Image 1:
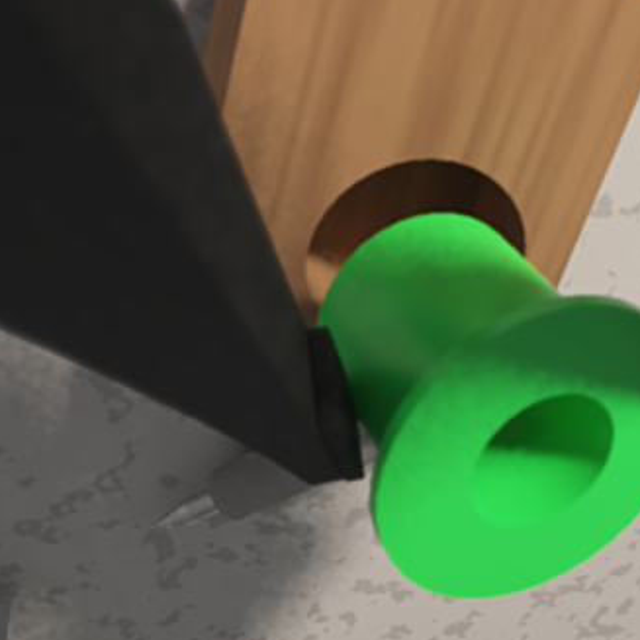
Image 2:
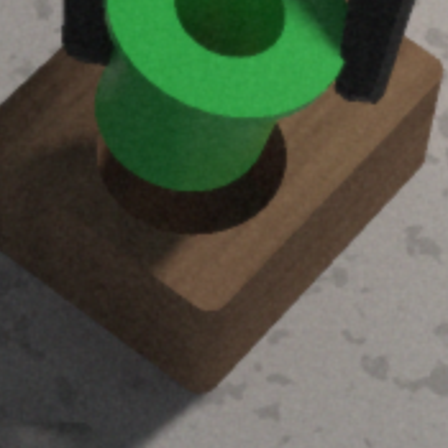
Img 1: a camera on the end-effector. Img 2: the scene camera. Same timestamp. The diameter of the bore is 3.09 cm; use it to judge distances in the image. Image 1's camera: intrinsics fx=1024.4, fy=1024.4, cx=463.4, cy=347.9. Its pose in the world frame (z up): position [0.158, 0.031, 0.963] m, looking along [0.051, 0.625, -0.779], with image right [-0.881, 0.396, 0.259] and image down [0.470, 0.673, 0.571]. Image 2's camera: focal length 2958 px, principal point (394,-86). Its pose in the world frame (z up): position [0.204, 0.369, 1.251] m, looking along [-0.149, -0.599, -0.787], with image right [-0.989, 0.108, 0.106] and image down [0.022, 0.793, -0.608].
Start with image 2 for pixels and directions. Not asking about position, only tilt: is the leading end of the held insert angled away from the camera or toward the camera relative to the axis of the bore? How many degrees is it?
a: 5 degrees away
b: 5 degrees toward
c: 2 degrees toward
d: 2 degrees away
d
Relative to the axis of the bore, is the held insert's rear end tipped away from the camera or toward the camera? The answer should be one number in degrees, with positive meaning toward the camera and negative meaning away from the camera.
2
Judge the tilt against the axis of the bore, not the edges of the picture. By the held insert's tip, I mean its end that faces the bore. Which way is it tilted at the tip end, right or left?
left
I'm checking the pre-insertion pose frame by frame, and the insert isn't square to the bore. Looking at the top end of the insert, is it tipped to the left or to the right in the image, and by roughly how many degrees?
To the right, about 11°
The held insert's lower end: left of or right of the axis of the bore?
Left
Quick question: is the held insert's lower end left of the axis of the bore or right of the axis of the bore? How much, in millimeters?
Left, 2.4 mm
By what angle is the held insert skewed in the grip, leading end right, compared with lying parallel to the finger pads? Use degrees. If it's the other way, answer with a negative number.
-19
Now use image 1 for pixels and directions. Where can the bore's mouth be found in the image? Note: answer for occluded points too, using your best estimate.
(418,262)
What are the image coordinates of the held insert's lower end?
(421,314)
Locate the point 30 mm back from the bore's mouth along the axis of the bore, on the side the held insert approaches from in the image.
(477,395)
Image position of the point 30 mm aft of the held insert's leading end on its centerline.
(536,452)
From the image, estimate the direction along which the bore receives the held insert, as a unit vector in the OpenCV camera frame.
[-0.26, -0.57, 0.78]
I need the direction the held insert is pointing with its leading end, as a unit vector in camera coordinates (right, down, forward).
[-0.44, -0.51, 0.74]
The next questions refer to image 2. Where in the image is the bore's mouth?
(192,153)
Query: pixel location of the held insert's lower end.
(181,113)
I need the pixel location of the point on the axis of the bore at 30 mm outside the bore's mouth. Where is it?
(202,48)
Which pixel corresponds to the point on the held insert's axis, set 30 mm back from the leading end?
(227,15)
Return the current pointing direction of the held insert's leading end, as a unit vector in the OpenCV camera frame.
[-0.29, 0.55, 0.78]
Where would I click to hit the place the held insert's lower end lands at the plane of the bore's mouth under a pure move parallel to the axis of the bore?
(177,152)
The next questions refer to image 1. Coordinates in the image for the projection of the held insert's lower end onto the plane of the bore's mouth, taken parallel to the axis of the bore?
(402,269)
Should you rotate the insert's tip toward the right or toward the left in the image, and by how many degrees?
Toward the right, 11°
